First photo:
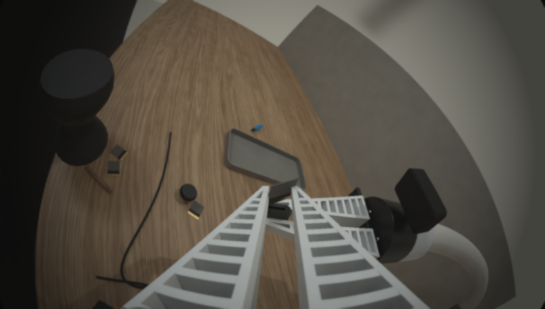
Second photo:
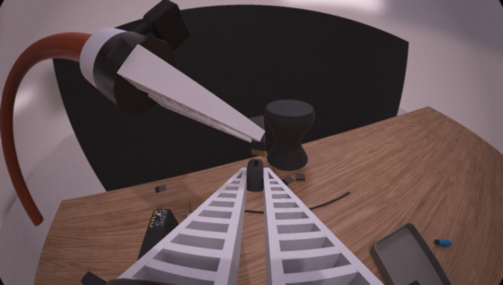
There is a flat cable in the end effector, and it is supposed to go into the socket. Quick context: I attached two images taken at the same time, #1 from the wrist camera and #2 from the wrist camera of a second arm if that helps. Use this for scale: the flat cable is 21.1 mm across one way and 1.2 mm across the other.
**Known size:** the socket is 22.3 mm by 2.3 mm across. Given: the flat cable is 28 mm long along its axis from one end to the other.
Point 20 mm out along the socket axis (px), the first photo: (277, 192)
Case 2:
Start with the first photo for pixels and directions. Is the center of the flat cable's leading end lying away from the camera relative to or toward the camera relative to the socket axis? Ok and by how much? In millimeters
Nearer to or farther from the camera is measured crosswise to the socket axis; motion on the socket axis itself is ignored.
2.7 mm away
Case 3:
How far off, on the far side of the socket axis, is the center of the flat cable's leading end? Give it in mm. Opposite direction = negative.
2.7
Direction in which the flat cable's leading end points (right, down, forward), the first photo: [-0.20, 0.67, 0.72]
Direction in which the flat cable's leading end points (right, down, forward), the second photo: [0.08, 0.99, 0.09]
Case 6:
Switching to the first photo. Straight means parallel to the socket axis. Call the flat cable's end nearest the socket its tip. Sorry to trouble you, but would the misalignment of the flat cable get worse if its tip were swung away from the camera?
Yes
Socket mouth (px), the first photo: (271, 207)
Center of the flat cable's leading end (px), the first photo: (276, 201)
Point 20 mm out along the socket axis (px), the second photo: (256, 136)
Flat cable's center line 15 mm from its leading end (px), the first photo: (281, 191)
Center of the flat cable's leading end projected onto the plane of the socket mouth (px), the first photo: (275, 205)
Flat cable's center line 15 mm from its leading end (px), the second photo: (257, 134)
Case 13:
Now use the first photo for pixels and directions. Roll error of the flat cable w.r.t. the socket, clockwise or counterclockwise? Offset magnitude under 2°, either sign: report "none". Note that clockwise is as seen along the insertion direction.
Counterclockwise
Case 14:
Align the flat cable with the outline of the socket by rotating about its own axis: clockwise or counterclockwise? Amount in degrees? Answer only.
28° clockwise
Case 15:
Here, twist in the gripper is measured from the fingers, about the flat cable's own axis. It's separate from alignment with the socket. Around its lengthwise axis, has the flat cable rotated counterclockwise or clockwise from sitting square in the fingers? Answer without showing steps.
Counterclockwise
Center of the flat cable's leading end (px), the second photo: (258, 155)
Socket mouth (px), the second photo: (256, 162)
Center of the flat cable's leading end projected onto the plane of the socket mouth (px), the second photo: (258, 163)
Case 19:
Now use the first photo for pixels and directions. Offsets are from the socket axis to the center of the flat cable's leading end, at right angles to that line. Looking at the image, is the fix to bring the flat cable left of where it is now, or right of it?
The fix is to bring it left.
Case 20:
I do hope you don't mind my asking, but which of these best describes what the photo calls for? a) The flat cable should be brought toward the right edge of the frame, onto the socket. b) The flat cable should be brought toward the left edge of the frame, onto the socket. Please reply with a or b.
b
